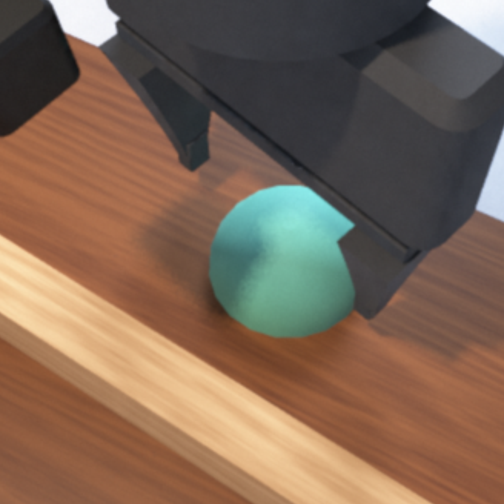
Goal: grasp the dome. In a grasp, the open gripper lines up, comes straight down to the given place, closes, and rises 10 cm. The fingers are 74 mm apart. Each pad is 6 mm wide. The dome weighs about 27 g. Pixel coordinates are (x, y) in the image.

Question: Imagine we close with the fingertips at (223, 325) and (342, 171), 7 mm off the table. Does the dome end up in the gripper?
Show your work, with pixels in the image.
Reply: Way in: clear.
The fingers overlap it by 20 mm from their tips.
Width at the pads: 52 mm
Once gripped, the pads press on it about 15° from head-on.
Weight: about 27 g
Center of mass: (289, 250), 3 mm horizontally from the middle of where it's gripped
The pads can hold that.
Answer: Yes
